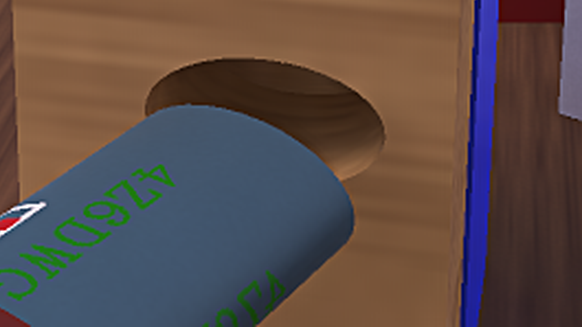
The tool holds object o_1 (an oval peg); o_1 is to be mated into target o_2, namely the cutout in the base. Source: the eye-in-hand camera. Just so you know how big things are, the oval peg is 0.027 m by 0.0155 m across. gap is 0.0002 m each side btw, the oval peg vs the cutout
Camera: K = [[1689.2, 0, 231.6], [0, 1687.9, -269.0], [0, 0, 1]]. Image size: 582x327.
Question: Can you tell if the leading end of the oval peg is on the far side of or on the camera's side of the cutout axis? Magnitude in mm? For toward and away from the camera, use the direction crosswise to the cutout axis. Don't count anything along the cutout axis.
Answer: 1.4 mm to the camera's side

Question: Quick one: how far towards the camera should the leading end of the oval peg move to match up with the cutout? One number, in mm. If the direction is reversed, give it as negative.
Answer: -1.4

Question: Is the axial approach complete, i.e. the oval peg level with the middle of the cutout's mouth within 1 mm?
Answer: No

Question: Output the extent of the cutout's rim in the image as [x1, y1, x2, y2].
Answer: [146, 58, 383, 187]

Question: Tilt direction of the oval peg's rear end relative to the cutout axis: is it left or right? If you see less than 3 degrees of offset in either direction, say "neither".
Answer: Left

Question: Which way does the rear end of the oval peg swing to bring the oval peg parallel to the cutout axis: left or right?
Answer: Right

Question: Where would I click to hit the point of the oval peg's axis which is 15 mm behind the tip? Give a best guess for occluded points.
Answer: (162, 242)

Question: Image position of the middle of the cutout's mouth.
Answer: (263, 123)

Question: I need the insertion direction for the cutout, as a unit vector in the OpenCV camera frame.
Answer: [0.22, -0.28, 0.94]

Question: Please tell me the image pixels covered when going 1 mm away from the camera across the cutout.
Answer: 7.8

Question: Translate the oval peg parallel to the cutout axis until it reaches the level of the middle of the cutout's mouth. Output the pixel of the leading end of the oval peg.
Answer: (271, 115)

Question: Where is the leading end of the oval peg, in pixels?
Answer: (246, 176)

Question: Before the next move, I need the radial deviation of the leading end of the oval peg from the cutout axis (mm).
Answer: 1.5
